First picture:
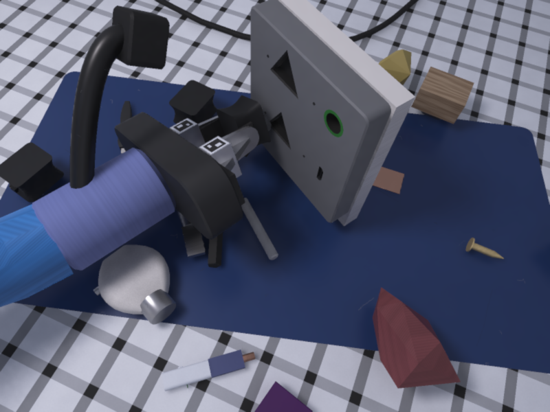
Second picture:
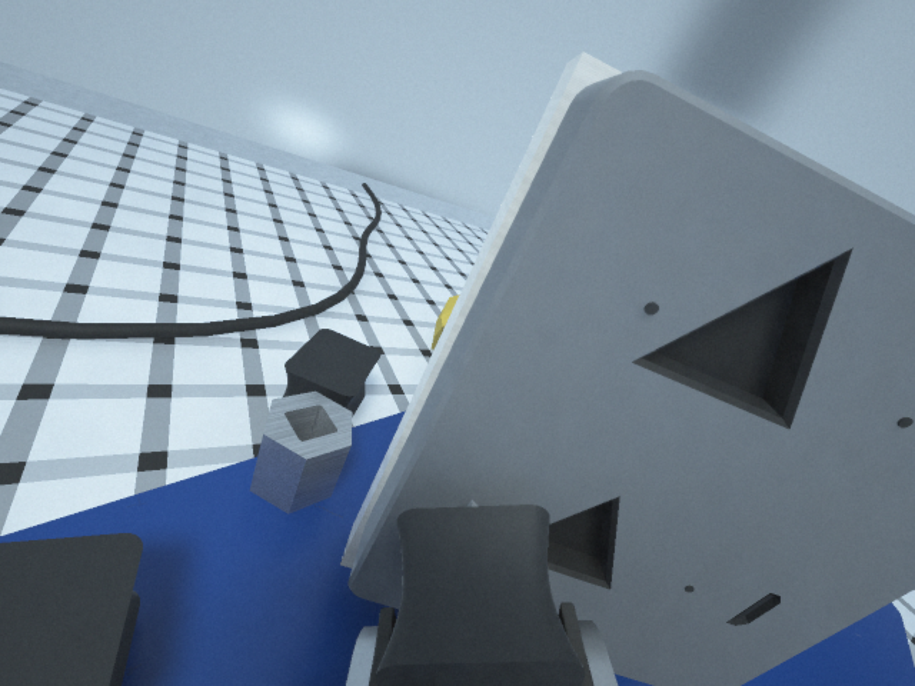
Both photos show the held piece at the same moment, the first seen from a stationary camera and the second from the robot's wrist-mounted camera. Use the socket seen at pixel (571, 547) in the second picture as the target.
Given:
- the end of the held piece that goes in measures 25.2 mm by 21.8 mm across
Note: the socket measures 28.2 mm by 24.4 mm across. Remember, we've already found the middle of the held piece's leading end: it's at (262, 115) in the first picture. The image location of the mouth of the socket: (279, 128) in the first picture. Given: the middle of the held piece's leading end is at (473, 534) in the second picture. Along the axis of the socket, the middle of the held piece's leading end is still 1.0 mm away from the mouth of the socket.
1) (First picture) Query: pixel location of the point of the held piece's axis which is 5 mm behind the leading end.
(257, 118)

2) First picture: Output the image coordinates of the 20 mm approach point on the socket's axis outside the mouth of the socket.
(257, 140)

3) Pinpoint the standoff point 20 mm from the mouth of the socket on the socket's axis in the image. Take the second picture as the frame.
(592, 653)

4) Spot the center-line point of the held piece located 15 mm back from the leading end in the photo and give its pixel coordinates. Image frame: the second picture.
(476, 610)

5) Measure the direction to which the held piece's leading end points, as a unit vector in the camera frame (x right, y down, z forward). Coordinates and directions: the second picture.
[0.00, -0.51, 0.86]

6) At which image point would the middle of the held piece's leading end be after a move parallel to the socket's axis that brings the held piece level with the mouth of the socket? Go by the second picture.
(473, 529)

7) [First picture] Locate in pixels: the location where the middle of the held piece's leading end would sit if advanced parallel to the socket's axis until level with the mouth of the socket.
(263, 114)

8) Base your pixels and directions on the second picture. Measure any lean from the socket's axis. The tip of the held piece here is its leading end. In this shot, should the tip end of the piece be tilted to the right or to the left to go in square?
It should be tilted to the right.

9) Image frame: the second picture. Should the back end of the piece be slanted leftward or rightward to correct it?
It should be slanted leftward.

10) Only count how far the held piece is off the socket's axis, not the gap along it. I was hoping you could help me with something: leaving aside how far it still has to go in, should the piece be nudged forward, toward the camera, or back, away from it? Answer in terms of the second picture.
back

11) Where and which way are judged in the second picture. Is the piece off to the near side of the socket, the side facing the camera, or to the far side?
near

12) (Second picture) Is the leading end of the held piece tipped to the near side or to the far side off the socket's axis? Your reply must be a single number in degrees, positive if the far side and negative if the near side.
-2

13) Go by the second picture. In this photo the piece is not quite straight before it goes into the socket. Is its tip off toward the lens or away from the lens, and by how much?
Toward the lens, 2°

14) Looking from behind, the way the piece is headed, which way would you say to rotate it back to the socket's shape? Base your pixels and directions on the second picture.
Clockwise.

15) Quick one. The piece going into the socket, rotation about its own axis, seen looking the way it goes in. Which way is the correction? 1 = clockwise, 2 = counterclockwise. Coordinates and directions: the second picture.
1
